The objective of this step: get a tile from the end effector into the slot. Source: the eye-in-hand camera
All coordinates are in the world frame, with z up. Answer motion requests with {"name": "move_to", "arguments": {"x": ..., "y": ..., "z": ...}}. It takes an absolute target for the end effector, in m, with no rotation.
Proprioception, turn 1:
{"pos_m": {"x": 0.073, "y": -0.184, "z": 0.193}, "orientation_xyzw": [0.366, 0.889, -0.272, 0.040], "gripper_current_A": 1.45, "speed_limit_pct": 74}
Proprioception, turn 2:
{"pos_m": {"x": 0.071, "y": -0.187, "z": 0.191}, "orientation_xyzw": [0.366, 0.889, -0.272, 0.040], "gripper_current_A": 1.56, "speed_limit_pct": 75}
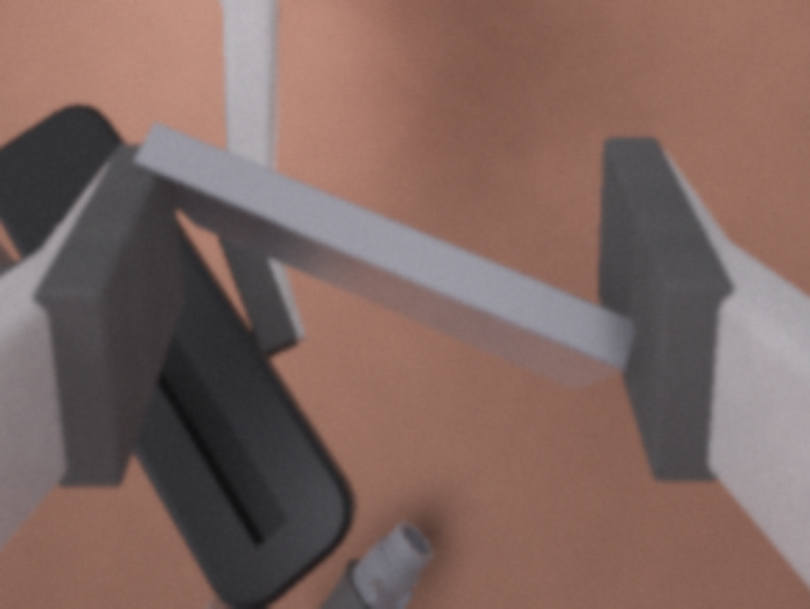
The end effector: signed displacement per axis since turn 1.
{"x": -0.002, "y": -0.003, "z": -0.002}
